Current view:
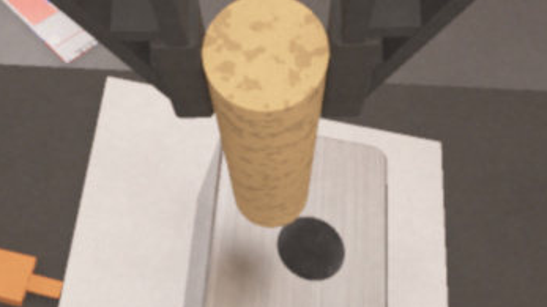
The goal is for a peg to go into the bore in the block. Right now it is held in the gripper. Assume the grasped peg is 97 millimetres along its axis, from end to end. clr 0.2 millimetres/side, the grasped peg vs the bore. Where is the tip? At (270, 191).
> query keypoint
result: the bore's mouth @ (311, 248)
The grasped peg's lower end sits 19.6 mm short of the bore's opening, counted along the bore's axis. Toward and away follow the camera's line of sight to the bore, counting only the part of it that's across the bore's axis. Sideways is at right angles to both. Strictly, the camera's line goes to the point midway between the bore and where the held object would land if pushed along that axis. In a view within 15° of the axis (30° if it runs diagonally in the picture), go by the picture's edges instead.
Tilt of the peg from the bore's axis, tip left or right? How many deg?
5 deg right

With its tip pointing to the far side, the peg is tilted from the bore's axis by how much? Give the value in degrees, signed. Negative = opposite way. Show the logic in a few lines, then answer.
Tip at (270, 191)
50 mm back along its center line: (268, 137)
If it were straight, that would be at (326, 85)
The difference has a component of 64.2 px to the near side
At about 3.7 px/mm, that's 64.2 / 3.7 = 17.4 mm
Its tail end leans asin(17.4 / 50) = 20° that way, so its tip points to the far side
So: 20
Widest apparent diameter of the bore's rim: 71 px
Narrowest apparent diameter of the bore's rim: 61 px
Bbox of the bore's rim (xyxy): [276, 216, 344, 281]
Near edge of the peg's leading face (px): (252, 223)
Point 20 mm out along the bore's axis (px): (332, 217)
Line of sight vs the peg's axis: 13 deg
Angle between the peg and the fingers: 0 deg
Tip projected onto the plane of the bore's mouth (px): (254, 222)
